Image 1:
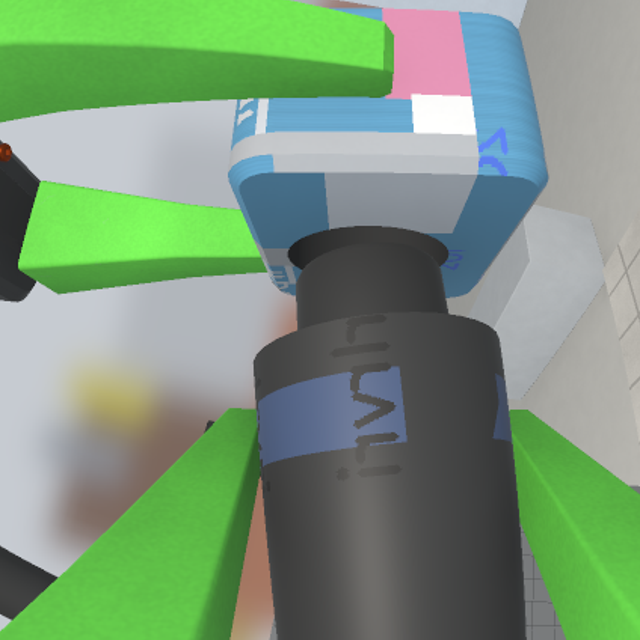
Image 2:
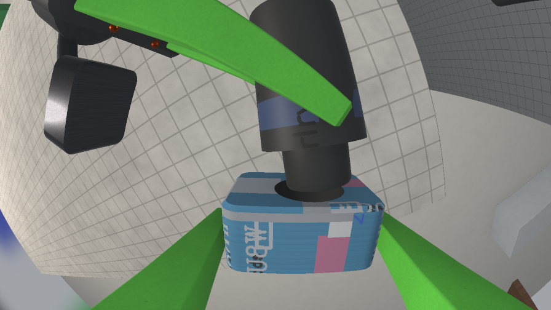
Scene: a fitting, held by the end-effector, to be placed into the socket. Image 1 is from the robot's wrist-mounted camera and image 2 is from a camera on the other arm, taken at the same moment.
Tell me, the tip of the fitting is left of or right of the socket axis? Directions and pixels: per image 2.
Right
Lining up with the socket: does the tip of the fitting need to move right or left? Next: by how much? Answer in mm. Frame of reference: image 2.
4 mm left
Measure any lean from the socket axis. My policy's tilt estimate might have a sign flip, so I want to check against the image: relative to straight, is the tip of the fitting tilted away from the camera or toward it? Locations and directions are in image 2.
The tip is tilted toward the camera.
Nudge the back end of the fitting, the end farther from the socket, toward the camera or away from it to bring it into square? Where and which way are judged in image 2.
Toward the camera
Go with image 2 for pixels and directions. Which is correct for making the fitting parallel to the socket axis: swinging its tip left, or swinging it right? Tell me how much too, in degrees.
10.1 degrees left
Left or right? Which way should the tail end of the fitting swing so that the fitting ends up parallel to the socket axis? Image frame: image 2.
Right
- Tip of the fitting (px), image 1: (368, 278)
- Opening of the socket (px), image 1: (368, 257)
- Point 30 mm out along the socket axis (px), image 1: (367, 432)
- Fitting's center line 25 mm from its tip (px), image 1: (382, 414)
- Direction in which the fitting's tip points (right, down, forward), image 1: [-0.06, -0.87, 0.49]
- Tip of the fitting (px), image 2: (319, 182)
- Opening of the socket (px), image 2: (309, 188)
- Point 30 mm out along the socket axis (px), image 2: (312, 112)
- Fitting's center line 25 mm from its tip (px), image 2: (311, 119)
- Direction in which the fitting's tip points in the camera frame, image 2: [0.15, 0.98, 0.10]
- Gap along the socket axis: 2 mm
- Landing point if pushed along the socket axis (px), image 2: (318, 188)
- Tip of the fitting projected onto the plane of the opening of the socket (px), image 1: (368, 265)
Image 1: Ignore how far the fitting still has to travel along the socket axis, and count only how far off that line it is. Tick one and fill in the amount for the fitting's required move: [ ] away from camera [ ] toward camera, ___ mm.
Toward camera, 4 mm
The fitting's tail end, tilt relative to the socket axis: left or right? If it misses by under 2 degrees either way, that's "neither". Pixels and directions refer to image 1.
Right
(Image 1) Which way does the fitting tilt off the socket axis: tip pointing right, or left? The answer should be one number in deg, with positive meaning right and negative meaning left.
-5.5
